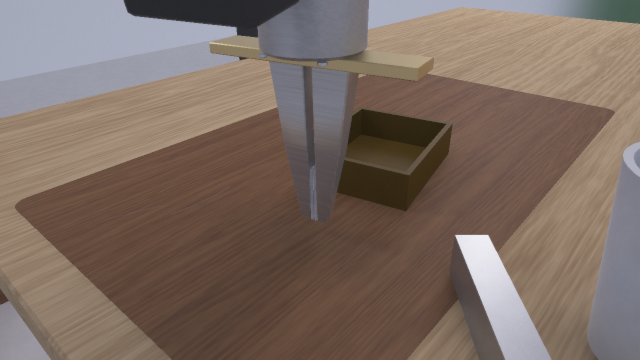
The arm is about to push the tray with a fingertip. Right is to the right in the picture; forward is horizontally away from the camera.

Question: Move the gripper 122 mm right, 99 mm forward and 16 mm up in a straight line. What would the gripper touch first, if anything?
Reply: The tray
